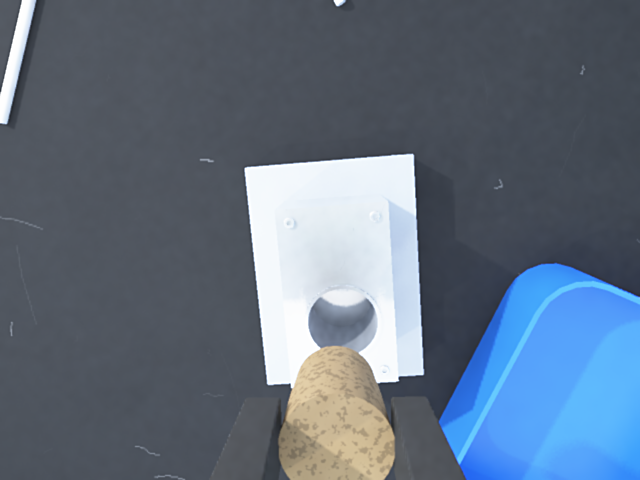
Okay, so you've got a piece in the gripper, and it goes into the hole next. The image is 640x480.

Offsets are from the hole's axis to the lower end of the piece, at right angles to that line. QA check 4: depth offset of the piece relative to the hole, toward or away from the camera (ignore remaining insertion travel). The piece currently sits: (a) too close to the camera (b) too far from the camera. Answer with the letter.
b
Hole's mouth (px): [342, 323]
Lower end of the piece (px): [335, 383]
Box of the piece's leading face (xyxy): [296, 346, 374, 419]
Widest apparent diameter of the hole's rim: 71 px
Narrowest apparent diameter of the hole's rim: 67 px
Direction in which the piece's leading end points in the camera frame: [0.03, -0.17, 0.99]
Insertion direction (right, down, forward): [0.03, -0.17, 0.99]
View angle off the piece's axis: 27°
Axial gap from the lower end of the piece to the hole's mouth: 39.6 mm
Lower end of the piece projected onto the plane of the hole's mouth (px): [334, 337]
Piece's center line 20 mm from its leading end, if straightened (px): [336, 416]
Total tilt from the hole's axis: 0°
